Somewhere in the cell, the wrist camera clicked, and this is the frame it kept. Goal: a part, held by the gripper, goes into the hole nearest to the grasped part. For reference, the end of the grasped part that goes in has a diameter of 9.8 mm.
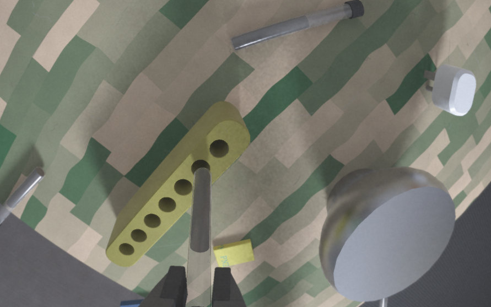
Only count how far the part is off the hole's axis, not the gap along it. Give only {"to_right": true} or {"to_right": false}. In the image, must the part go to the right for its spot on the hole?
{"to_right": false}
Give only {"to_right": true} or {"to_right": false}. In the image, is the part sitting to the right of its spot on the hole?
{"to_right": true}
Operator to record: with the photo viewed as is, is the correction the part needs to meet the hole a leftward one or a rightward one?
Leftward
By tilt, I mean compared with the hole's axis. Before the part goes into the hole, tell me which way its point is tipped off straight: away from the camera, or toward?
Toward
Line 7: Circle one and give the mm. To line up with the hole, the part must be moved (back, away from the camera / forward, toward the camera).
Forward, toward the camera, 1.2 mm
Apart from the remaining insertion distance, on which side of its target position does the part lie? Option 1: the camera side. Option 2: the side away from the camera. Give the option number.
2
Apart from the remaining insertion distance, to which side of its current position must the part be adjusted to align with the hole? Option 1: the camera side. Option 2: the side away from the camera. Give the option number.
1
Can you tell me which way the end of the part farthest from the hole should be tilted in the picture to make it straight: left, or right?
Right
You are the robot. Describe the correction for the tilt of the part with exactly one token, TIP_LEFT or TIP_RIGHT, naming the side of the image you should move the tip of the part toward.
TIP_LEFT
